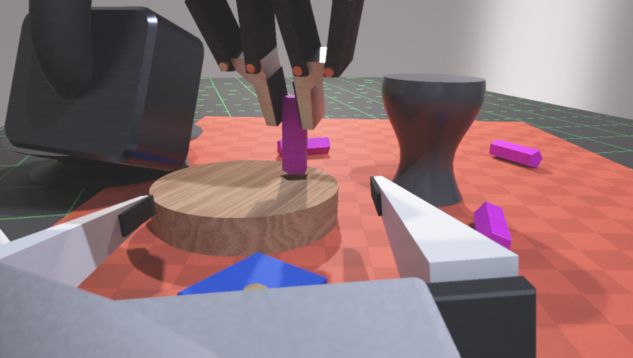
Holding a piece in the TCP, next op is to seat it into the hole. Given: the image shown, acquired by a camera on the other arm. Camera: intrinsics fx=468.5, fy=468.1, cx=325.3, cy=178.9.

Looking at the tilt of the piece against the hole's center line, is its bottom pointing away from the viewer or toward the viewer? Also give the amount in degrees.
0°

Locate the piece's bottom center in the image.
(295, 171)

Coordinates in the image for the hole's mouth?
(294, 176)

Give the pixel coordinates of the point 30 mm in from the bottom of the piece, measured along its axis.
(295, 115)

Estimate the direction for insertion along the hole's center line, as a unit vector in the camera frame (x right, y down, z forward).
[-0.02, 0.95, 0.30]

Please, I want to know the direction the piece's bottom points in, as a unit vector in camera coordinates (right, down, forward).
[-0.02, 0.95, 0.30]

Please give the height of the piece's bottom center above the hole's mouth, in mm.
2.9 mm

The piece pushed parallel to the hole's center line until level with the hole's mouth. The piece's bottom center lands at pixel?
(295, 176)

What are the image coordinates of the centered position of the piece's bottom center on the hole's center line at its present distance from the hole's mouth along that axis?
(294, 171)

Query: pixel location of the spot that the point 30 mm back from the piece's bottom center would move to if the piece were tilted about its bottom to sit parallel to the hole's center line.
(295, 115)
